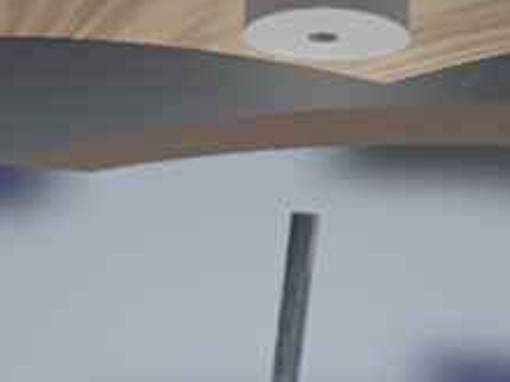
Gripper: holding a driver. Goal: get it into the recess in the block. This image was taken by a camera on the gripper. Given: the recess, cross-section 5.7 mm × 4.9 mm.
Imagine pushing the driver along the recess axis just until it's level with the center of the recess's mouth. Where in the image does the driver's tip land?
(307, 45)
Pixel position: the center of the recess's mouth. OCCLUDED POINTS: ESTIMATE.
(323, 37)
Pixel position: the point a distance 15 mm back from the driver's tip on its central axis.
(295, 298)
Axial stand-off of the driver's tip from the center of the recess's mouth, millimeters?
30.9 mm
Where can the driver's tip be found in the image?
(305, 213)
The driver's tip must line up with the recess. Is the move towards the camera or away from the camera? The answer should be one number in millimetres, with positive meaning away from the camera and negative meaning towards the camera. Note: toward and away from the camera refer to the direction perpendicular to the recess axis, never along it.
-4.4
